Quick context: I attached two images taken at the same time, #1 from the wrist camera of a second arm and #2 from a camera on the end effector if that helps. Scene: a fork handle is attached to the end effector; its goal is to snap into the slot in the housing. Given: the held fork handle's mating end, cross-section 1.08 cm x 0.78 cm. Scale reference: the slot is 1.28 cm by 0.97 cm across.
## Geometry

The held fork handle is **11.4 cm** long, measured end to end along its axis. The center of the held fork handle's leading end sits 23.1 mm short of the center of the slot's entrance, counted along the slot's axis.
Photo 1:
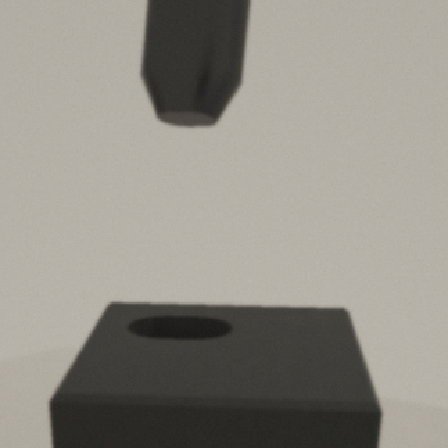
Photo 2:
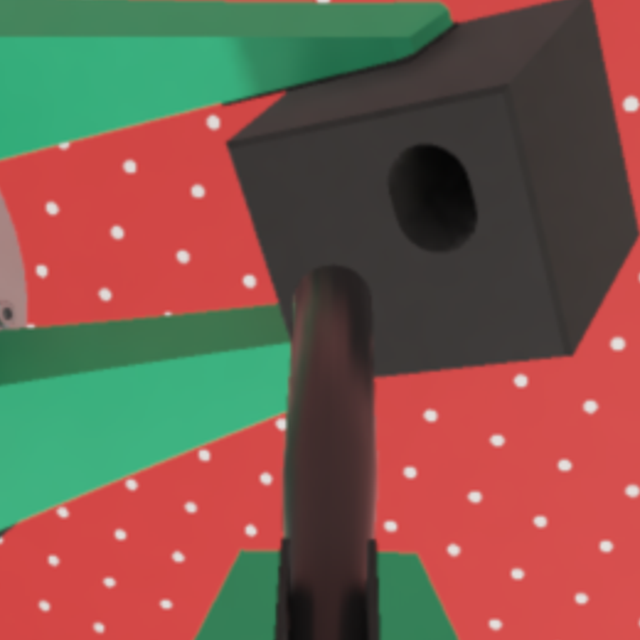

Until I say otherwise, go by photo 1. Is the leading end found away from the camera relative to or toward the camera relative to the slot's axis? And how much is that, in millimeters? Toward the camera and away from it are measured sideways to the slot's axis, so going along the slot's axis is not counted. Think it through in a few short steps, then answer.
Photo 1: leading end at (186, 120), slot at (180, 327)
Photo 2: leading end at (332, 299), slot at (432, 199)
Let g be the gap along the axis, d the offset away from photo 1's camera, and s the offset to the right in photo 1
s ≈ 0.8 mm
In photo 1 it looks 21.2 mm out along the axis: 0.96 g + 0.28 d = 21.2
In photo 2 it looks 13.9 mm out along the axis: 0.47 g - 0.75 d + 0.46 s = 13.9
Solving: g = 23.1 mm, d = -3.6 mm
Final answer: toward, 3.6 mm

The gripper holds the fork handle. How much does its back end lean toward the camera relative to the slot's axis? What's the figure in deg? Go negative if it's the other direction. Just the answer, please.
-20

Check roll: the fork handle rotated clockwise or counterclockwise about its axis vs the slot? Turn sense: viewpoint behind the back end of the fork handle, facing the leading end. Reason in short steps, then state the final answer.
Across its leading end, its midline runs from (158, 120) to (215, 119)
Matched to the slot, that would run from (156, 116) to (217, 123)
So it's rolled about 19° clockwise
Final answer: clockwise

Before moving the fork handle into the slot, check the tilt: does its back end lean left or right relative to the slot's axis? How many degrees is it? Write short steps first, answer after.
Leading end at (186, 120)
10 mm back along its center line: (197, 18)
If it were straight, that would be at (186, 9)
The difference has a component of 10.7 px right
At about 9.95 px/mm, that's 10.7 / 9.95 = 1.1 mm
Its back end leans asin(1.1 / 10) = 6° that way, so its leading end points left
Final answer: right, 6°

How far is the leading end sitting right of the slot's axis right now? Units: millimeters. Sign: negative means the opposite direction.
0.8

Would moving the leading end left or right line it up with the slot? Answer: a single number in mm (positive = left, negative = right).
0.8

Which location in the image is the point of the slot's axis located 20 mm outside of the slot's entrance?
(179, 148)

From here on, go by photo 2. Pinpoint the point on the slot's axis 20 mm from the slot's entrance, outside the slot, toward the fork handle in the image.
(370, 271)

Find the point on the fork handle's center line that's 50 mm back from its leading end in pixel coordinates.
(328, 579)

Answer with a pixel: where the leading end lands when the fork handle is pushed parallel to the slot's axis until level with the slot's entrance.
(407, 213)

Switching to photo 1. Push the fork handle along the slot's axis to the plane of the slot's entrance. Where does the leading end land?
(187, 336)

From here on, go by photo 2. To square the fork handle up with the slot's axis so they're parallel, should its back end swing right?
no

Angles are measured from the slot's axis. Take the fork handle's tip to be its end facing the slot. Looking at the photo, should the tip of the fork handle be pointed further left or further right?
It should be pointed further right.
